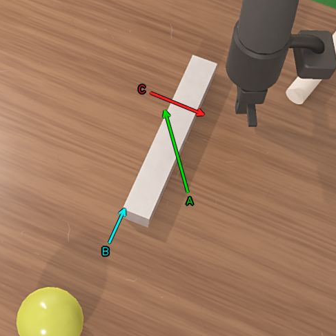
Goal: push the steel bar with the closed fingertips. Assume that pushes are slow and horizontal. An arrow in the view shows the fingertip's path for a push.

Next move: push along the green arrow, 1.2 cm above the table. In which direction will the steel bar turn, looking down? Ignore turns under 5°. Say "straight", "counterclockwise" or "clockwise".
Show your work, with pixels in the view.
The push goes from (187, 191) to (165, 111).
In the view, it goes mostly up.
The center of mass is at (171, 138).
The push's line passes through the center of mass.
Pushing up, through the center of mass, slides it with almost no turn.
Answer: straight
